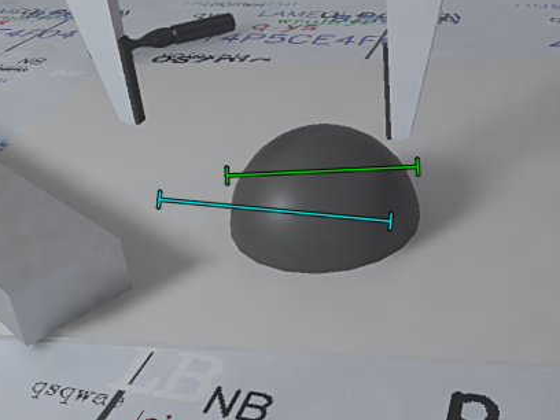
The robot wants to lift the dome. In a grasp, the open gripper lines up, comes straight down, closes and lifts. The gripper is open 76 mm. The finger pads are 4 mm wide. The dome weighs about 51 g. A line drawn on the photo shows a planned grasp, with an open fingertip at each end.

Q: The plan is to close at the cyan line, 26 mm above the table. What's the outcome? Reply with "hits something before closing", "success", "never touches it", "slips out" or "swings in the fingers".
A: never touches it
